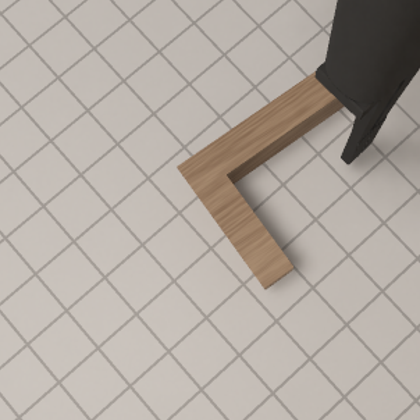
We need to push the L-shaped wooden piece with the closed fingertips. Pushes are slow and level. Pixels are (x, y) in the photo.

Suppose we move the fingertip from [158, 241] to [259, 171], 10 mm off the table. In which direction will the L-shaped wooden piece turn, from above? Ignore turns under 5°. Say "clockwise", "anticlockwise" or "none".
none

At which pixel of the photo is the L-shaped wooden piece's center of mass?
[261, 168]

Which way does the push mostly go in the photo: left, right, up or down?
right
